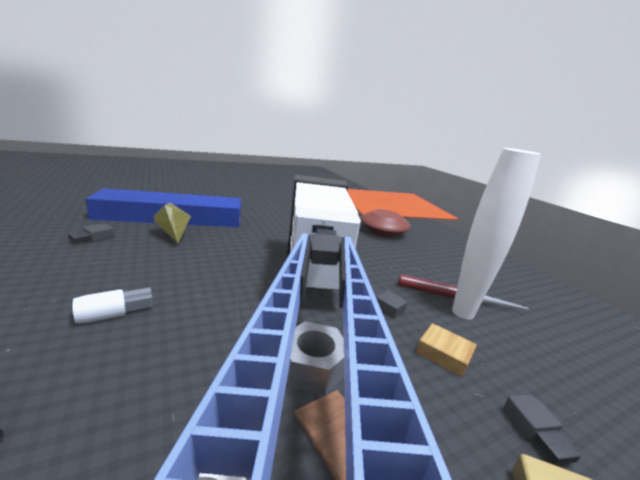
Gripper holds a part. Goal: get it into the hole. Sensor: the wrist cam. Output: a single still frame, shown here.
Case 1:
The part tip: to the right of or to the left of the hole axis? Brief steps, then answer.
Tip at (326, 232), hole at (322, 229)
Gap along the axis ≈ 2.7 mm
Pushed straight in, it lands at (326, 231)
Its miss has a component of 3.3 px right
Scale that way ≈ 1.62 px/mm
Offset = 3.3 / 1.62 = 2.0 mm
=> Right
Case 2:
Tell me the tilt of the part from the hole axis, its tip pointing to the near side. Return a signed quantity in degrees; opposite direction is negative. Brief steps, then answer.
Tip at (326, 232)
20 mm back along its center line: (325, 248)
If it were straight, that would be at (329, 246)
The difference has a component of 2.2 px to the far side
At about 1.65 px/mm, that's 2.2 / 1.65 = 1.3 mm
Its rear end leans asin(1.3 / 20) = 4° that way, so its tip points to the near side
=> 4
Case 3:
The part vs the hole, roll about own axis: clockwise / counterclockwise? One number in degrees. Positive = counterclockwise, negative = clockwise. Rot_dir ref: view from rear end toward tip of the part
4
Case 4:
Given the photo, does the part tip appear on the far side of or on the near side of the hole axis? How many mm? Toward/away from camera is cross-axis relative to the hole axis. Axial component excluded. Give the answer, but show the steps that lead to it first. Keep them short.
Tip at (326, 232), hole at (322, 229)
Gap along the axis ≈ 2.7 mm
Pushed straight in, it lands at (326, 231)
Its miss has a component of 2.0 px to the far side
Scale that way ≈ 1.51 px/mm
Offset = 2.0 / 1.51 = 1.3 mm
=> Far side, 1.3 mm
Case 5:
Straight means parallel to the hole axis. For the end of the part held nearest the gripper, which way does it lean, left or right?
left
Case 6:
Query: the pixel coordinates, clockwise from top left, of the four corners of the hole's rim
(312, 224), (333, 226), (332, 234), (311, 232)
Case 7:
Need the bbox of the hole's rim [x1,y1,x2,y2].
[311, 224, 333, 234]
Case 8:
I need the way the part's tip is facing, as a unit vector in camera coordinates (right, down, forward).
[0.05, -0.47, 0.88]
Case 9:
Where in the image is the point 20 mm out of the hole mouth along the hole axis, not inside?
(324, 242)
